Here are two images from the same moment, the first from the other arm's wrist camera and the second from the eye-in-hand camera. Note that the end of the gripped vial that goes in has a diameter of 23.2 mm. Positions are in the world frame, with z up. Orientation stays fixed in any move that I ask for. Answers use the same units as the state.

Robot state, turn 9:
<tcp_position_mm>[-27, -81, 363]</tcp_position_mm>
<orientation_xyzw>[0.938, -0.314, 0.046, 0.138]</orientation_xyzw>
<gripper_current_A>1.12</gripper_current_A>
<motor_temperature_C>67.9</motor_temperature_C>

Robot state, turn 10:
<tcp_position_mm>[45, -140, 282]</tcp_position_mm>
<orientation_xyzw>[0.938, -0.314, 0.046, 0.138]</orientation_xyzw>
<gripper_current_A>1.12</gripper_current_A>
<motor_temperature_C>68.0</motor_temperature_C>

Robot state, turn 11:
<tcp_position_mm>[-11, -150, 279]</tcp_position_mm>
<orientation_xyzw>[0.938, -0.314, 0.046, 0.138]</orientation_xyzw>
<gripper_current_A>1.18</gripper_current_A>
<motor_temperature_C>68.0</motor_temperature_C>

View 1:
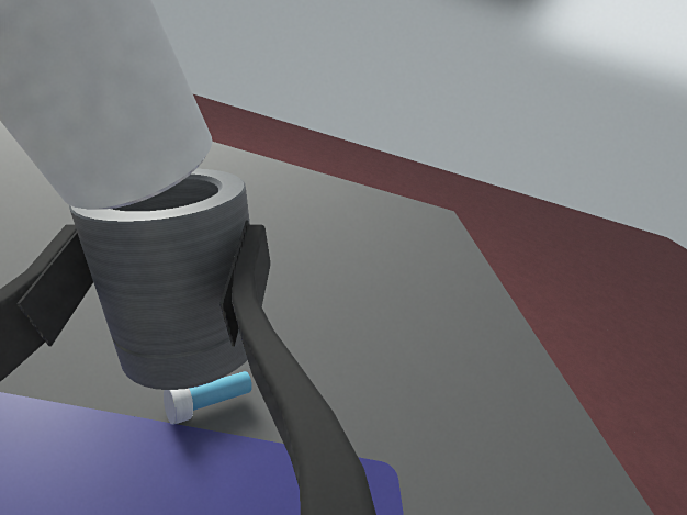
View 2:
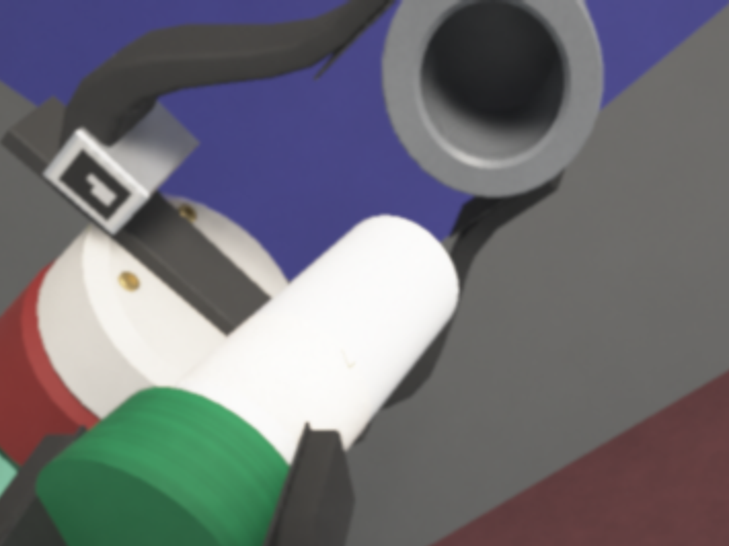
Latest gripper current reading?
1.18 A
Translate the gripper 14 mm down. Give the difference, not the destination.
[0, 0, -14]
